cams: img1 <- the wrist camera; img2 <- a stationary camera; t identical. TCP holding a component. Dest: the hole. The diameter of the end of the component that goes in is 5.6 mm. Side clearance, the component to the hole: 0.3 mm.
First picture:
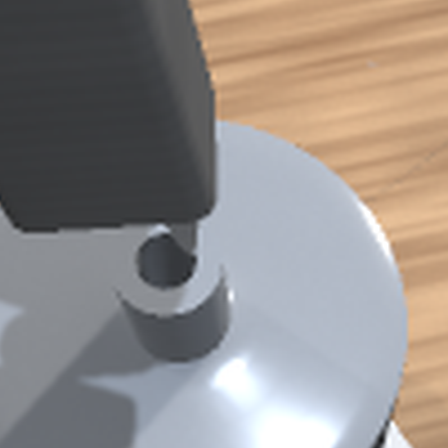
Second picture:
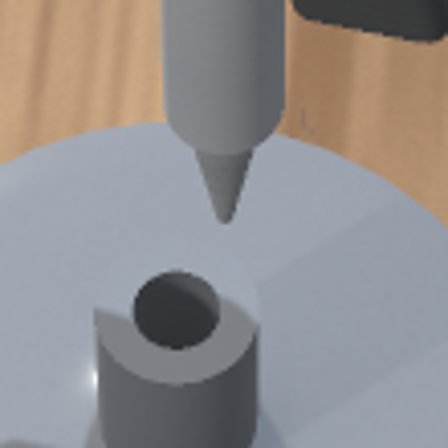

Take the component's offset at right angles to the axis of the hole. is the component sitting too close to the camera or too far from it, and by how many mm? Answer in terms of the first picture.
too close to the camera, 3.2 mm
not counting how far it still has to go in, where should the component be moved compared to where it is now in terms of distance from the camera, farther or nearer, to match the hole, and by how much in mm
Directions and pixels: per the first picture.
farther, 3.2 mm
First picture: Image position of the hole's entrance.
x=165, y=261
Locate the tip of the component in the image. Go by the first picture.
x=190, y=249
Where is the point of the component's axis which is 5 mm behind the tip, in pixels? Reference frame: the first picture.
x=184, y=229
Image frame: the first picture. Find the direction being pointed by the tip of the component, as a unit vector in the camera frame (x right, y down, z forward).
[-0.06, 0.24, 0.97]
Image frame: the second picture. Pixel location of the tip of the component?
x=225, y=216
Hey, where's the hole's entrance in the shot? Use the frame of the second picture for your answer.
x=176, y=310
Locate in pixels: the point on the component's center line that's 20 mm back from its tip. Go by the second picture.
x=223, y=81
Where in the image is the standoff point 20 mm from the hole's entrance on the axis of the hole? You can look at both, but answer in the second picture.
x=174, y=176
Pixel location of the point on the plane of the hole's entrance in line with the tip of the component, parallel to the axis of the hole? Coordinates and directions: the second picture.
x=224, y=281
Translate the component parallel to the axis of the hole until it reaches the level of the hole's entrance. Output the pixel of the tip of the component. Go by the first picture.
x=197, y=284
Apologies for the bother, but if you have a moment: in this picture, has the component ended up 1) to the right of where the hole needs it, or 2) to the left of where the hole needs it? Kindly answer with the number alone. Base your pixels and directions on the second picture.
1
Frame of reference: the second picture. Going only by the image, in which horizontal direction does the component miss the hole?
Rightward
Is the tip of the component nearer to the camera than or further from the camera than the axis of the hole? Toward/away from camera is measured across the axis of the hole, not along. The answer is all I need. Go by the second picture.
further
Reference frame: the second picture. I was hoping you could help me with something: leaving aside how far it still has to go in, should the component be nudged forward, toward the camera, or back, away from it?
forward
